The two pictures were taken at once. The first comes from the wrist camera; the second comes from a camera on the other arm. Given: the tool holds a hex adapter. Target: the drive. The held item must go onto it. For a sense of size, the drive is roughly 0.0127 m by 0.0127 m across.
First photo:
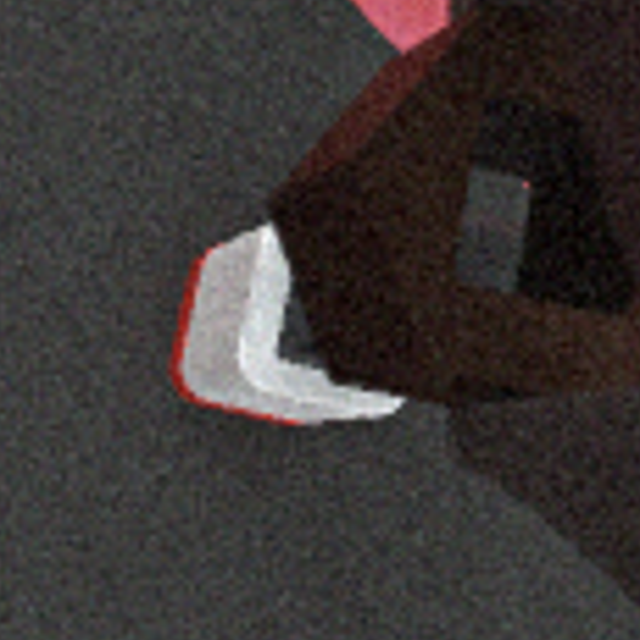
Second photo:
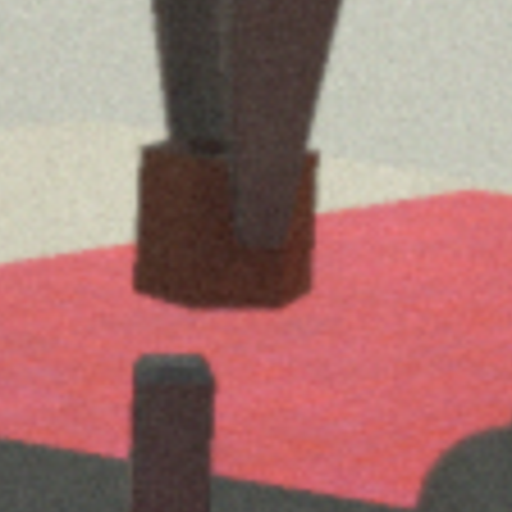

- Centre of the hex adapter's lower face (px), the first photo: (444, 243)
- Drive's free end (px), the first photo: (479, 280)
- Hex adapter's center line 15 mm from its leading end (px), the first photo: (511, 222)
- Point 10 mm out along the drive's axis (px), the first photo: (521, 269)
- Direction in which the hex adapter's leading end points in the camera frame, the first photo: [-0.37, 0.00, 0.93]
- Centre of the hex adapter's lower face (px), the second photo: (223, 293)
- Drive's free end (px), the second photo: (175, 360)
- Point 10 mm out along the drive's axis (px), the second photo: (177, 300)
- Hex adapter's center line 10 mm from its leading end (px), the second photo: (226, 233)
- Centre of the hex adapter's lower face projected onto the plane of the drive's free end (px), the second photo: (219, 360)
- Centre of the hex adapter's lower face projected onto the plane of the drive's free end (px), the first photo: (400, 257)
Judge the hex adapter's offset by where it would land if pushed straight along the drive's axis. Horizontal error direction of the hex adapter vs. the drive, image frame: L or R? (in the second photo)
R
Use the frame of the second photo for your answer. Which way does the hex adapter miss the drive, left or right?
right
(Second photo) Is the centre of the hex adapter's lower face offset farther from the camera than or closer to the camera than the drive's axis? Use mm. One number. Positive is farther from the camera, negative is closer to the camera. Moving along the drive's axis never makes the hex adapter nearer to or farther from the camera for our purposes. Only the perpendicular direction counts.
0.7
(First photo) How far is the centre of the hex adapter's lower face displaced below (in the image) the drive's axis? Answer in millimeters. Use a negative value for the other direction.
-3.7
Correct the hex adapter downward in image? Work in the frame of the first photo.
Yes
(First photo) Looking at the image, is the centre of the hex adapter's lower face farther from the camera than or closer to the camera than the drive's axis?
Closer
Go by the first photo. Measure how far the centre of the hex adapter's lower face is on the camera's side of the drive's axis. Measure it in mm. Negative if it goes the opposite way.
6.3
